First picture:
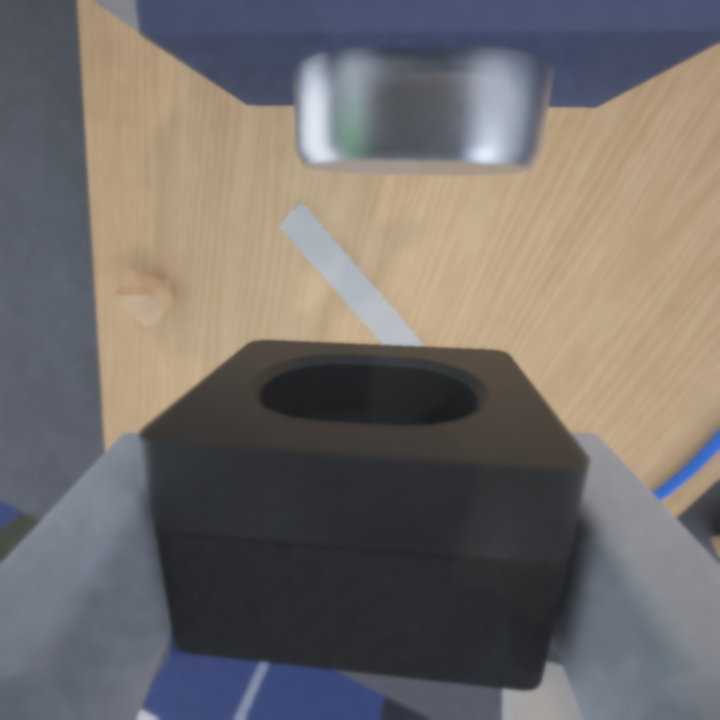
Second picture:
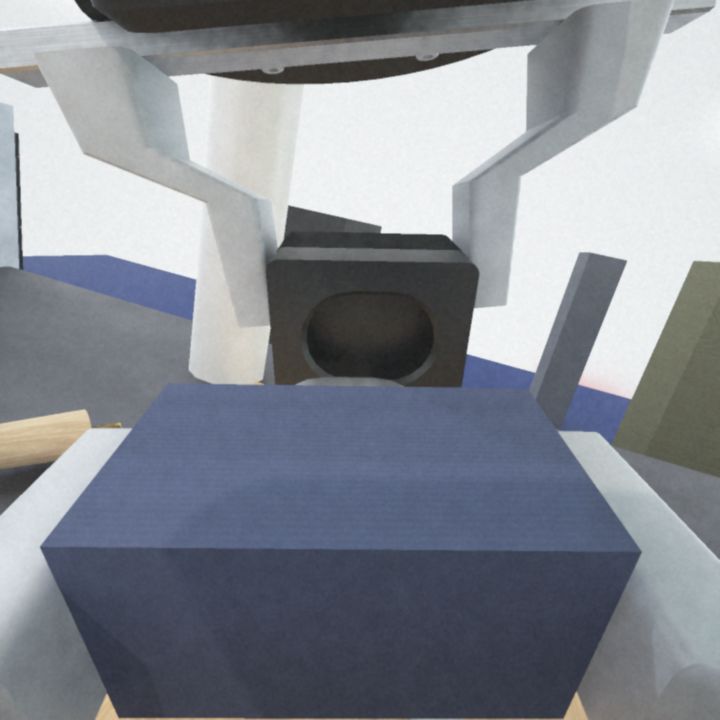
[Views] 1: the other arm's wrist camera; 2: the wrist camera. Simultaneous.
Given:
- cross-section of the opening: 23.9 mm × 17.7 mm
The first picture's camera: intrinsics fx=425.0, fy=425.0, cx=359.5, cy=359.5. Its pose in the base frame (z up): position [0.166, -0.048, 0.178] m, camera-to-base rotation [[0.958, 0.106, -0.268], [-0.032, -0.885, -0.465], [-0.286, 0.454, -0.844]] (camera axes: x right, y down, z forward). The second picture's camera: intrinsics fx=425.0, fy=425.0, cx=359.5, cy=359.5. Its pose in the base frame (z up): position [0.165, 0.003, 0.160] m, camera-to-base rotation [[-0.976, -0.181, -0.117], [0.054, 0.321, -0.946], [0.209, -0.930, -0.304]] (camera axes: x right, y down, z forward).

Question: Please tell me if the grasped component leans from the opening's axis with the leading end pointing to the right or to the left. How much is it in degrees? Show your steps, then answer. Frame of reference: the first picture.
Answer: Leading end at (413, 169)
10 mm back along its center line: (421, 50)
If it were straight, that would be at (419, 50)
The difference has a component of 1.1 px to the right
At about 10.94 px/mm, that's 1.1 / 10.94 = 0.1 mm
Its rear end leans asin(0.1 / 10) = 1° that way, so its leading end points to the left
So: Left, 1°
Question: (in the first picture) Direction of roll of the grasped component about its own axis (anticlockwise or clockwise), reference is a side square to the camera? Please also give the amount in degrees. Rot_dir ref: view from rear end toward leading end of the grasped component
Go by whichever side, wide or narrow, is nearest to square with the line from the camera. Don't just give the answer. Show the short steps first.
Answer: Across its leading end, its midline runs from (305, 167) to (527, 171)
Square to the camera, that would run from (305, 167) to (527, 170)
So it's rolled about 1° anticlockwise
So: Anticlockwise, 1°
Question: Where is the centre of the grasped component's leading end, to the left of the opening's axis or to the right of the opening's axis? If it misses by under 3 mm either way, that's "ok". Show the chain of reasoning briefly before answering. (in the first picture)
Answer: Leading end at (413, 169), opening at (367, 382)
Gap along the axis ≈ 21.9 mm
Pushed straight in, it lands at (403, 375)
Its miss has a component of 34.9 px to the right
Scale that way ≈ 8.84 px/mm
Offset = 34.9 / 8.84 = 3.9 mm
So: Right
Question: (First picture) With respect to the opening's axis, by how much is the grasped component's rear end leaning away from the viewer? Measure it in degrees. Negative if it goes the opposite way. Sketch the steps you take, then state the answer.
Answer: If it were straight, the grasped component would be seen about 96° from end-on
It's seen about 95° from end-on
Its rear end leans 96 - 95 = 1° toward the viewer, so its leading end points away from the viewer
So: -1
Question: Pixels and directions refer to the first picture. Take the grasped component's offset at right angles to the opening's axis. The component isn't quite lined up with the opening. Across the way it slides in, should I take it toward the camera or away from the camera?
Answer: toward
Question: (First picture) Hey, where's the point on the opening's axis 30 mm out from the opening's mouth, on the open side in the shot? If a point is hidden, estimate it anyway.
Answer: (375, 65)
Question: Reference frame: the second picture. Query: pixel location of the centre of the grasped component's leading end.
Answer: (349, 427)
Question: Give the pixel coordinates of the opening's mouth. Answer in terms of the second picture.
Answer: (370, 342)
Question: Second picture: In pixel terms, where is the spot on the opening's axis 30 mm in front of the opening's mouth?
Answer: (380, 448)
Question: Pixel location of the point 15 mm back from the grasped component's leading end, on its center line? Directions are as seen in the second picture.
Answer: (347, 507)
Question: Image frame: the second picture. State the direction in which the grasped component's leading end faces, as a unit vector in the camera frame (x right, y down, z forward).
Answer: [-0.01, -0.45, 0.89]
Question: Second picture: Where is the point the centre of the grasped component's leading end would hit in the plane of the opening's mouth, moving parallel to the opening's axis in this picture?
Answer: (349, 356)
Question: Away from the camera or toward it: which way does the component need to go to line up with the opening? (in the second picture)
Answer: toward
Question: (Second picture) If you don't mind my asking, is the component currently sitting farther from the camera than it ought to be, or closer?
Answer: farther
